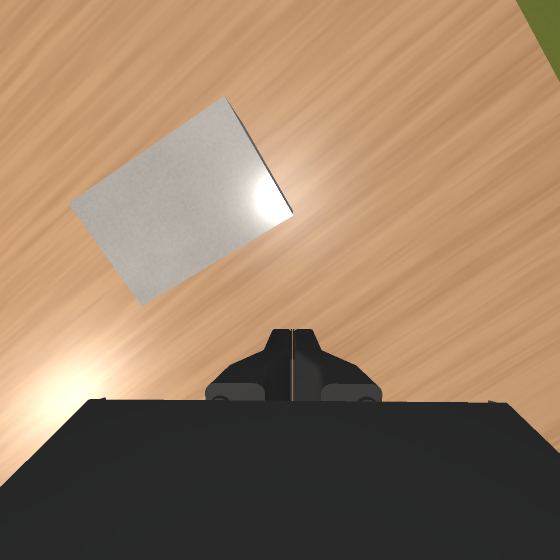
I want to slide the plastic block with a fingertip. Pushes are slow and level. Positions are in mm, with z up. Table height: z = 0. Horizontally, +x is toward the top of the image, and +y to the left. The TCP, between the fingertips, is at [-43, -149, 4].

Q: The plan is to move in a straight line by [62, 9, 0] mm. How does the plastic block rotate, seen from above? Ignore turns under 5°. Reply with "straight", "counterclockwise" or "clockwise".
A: counterclockwise

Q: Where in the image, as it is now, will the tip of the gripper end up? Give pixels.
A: [267, 188]

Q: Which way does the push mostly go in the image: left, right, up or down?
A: up

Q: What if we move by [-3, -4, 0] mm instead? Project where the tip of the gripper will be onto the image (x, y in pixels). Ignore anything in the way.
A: [302, 364]

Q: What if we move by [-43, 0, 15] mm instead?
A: [291, 481]

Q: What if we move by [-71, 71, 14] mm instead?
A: [111, 534]
